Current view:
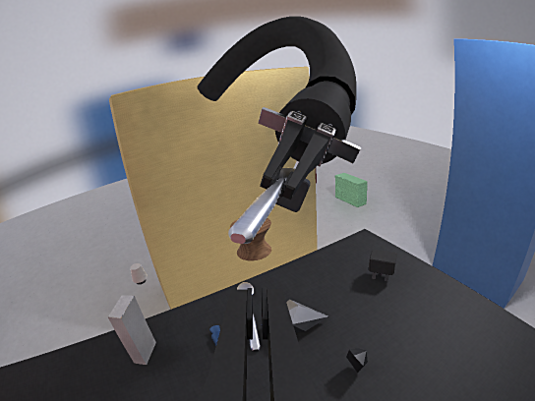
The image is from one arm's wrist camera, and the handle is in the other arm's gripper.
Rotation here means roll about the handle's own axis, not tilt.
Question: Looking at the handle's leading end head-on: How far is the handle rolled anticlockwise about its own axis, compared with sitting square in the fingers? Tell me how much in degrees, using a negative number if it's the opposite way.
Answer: +18
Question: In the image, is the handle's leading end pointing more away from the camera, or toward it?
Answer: Toward
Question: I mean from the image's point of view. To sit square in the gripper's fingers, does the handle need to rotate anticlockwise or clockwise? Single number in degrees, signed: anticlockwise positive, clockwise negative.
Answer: -18
